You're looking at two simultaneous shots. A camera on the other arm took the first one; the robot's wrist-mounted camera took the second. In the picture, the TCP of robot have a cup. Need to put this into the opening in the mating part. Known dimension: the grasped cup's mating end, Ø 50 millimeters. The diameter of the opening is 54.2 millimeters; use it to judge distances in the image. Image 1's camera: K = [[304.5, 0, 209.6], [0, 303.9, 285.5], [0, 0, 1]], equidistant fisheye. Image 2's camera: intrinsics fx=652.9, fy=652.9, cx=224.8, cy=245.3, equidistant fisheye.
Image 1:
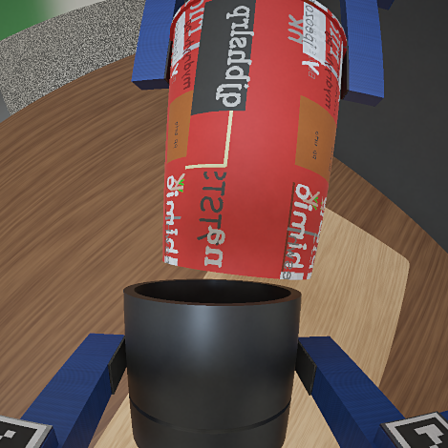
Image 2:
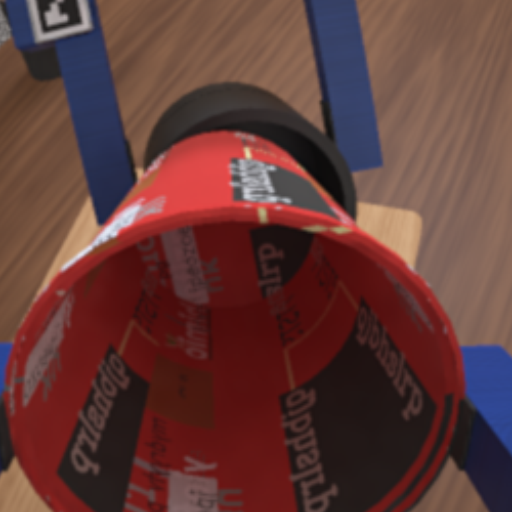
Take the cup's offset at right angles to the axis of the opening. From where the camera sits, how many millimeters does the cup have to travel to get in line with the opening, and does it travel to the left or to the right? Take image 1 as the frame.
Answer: 8 mm, to the left

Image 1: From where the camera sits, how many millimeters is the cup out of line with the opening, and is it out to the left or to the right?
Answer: 8 mm, to the right

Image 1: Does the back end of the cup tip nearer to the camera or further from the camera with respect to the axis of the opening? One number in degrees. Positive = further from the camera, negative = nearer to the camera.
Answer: -1

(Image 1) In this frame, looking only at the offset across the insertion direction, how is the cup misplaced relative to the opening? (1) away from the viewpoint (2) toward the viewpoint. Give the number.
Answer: 2

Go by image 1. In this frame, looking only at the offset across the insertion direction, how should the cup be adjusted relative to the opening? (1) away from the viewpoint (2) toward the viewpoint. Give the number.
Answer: 1

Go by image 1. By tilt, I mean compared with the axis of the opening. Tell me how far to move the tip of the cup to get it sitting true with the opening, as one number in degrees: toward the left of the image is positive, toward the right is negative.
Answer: -5°

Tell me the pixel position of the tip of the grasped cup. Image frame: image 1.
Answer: (236, 267)

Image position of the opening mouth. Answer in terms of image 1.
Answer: (212, 288)

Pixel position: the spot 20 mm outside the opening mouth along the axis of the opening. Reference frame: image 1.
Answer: (213, 230)

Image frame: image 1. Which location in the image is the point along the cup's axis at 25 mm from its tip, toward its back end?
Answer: (244, 194)

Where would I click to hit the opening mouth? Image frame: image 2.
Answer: (251, 217)

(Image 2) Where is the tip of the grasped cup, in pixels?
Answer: (224, 224)

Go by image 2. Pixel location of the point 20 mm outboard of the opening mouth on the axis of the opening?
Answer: (263, 243)

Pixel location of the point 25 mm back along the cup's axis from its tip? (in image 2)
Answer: (226, 261)

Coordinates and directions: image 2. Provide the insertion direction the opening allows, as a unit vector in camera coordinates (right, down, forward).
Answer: [-0.11, -0.37, 0.92]

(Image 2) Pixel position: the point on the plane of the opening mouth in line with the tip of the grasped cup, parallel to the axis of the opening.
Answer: (221, 215)

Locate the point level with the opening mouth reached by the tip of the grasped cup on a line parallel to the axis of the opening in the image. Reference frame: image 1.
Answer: (236, 290)
